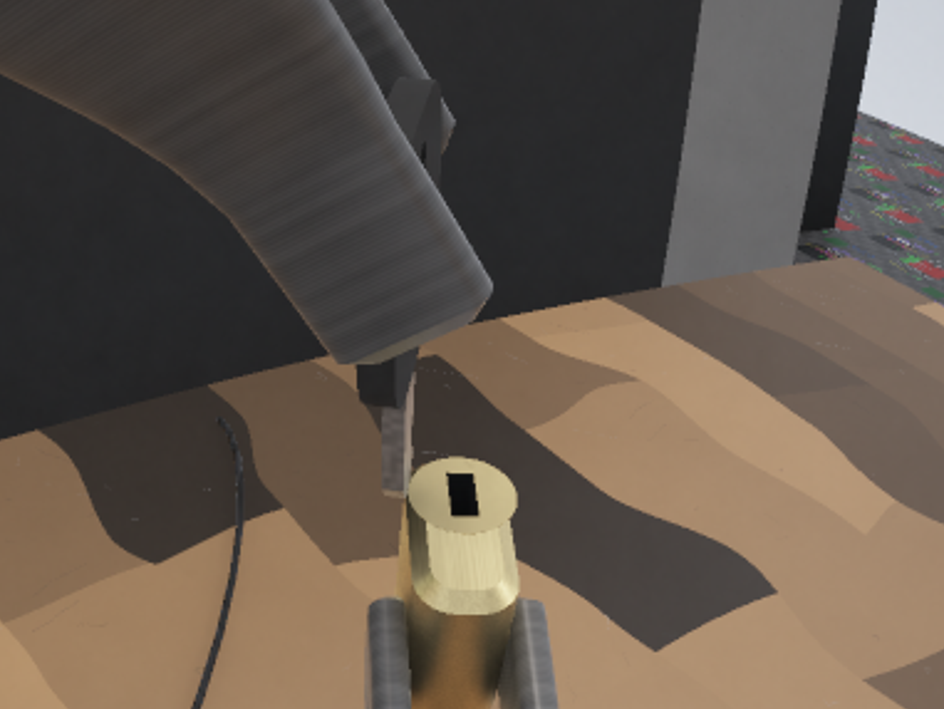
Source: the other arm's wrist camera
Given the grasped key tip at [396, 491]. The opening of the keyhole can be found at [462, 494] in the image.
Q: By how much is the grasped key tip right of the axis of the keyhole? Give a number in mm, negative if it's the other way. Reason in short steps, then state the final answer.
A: Tip at [396, 491], keyhole at [462, 494]
Gap along the axis ≈ 0.2 mm
Pushed straight in, it lands at [396, 492]
Its miss has a component of 66.1 px left
Scale that way ≈ 9.04 px/mm
Offset = 66.1 / 9.04 = 7.3 mm
=> -7.3
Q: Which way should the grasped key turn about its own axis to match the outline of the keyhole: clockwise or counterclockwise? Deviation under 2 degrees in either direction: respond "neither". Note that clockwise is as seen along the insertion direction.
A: Counterclockwise
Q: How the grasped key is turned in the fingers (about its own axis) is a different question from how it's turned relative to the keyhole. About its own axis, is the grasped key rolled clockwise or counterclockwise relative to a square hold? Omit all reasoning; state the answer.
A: Clockwise
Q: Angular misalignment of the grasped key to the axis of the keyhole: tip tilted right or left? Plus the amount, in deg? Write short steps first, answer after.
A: Tip at [396, 491]
30 mm back along its center line: [401, 259]
If it were straight, that would be at [414, 260]
The difference has a component of 12.9 px left
At about 10.76 px/mm, that's 12.9 / 10.76 = 1.2 mm
Its rear end leans asin(1.2 / 30) = 2° that way, so its tip points right
=> Right, 2 degrees
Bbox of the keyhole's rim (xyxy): [446, 473, 479, 516]
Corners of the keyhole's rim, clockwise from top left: [446, 473], [473, 473], [479, 516], [451, 516]
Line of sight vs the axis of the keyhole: 47 degrees
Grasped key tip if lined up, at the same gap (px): [462, 493]
